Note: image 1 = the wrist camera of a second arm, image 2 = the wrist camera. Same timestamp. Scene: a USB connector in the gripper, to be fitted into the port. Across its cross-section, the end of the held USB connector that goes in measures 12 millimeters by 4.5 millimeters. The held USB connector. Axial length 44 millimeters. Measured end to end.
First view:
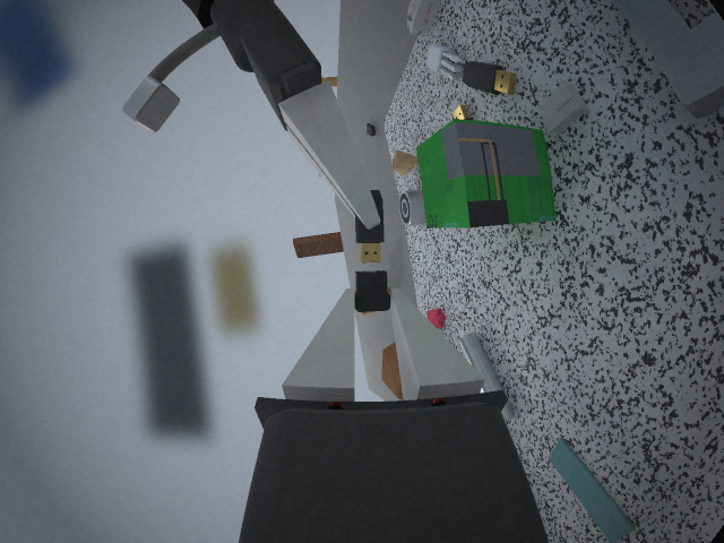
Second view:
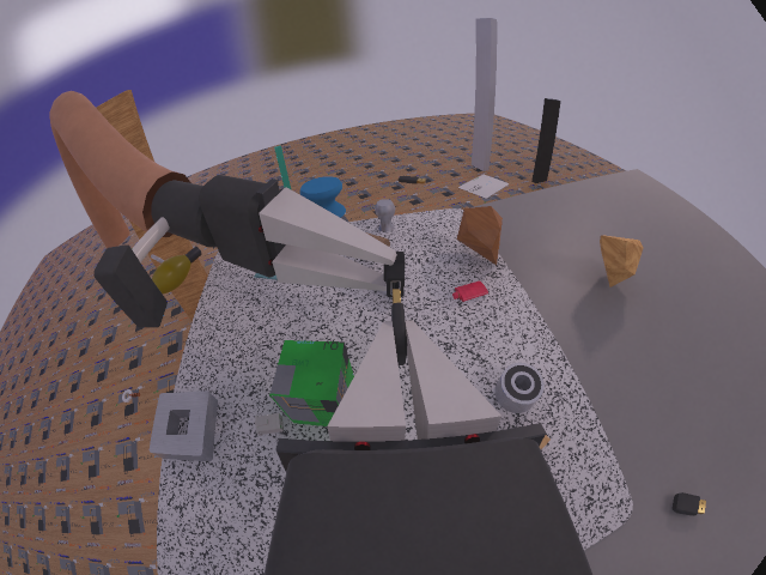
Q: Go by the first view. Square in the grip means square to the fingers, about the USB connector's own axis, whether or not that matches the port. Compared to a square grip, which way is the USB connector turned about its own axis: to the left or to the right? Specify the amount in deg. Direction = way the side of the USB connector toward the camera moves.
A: 0°

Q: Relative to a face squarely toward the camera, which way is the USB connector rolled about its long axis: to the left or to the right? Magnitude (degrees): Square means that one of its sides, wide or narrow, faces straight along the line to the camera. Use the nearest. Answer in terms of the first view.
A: right, 8°

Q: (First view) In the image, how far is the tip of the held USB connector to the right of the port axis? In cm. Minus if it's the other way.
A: 0.00
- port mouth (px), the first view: (370, 271)
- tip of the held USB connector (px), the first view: (370, 262)
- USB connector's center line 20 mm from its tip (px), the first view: (369, 229)
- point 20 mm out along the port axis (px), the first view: (369, 239)
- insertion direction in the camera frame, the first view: [0.03, 1.00, 0.08]
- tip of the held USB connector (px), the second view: (396, 295)
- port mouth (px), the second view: (395, 288)
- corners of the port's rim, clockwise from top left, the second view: (391, 281), (399, 281), (399, 294), (391, 294)
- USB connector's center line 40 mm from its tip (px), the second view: (400, 352)
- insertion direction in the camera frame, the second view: [-0.01, -0.77, 0.64]
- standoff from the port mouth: 0.57 cm
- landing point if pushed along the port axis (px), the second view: (395, 288)
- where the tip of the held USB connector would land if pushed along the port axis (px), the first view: (370, 271)

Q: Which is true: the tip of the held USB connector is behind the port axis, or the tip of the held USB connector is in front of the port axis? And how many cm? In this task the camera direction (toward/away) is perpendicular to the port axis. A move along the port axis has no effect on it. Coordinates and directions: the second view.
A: 0.00 cm
